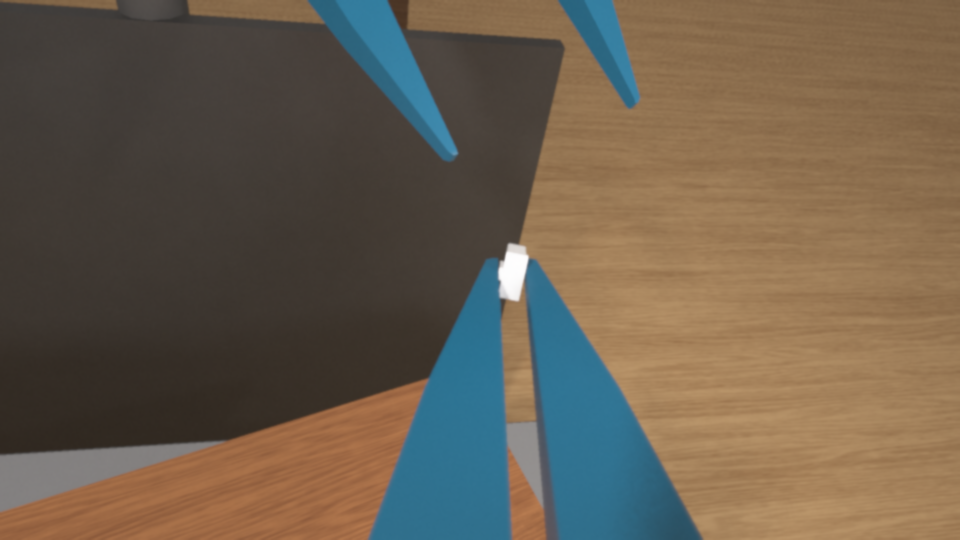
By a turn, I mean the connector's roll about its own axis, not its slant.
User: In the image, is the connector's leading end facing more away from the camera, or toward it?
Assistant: Away
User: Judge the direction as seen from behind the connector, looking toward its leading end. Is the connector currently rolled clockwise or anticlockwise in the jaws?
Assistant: Clockwise
